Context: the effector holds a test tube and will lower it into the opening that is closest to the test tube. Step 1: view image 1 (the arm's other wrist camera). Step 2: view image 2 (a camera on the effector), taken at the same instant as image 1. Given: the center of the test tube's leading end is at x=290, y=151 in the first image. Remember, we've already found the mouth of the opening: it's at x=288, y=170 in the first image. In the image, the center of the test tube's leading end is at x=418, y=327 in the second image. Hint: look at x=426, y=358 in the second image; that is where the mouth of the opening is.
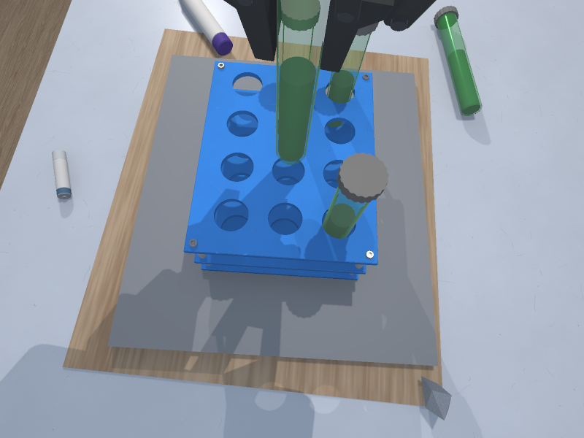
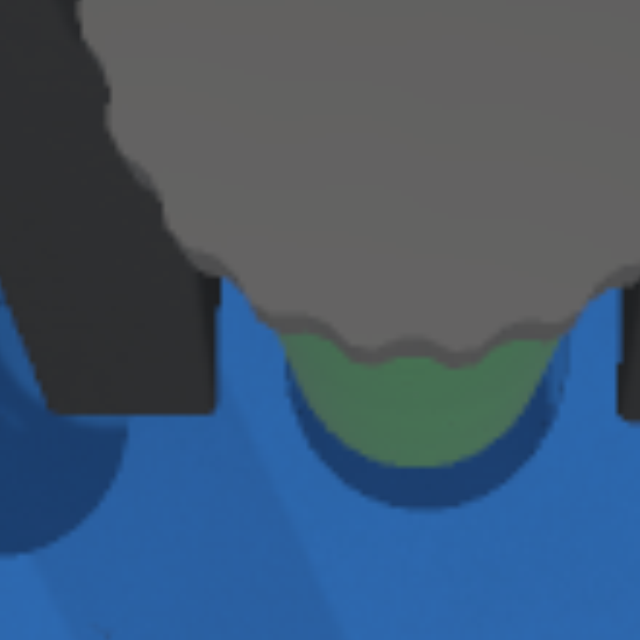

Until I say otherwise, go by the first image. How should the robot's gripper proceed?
It's lined up and straight, so slide it straight in.
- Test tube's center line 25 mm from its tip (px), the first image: x=293, y=128
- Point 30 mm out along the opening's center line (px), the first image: x=290, y=147
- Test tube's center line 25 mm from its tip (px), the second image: x=419, y=289
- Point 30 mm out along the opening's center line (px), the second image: x=428, y=321
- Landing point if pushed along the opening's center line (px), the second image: x=418, y=358
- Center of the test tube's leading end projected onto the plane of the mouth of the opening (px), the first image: x=289, y=170

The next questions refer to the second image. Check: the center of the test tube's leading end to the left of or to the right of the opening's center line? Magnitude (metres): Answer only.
Left, 0.0006 m
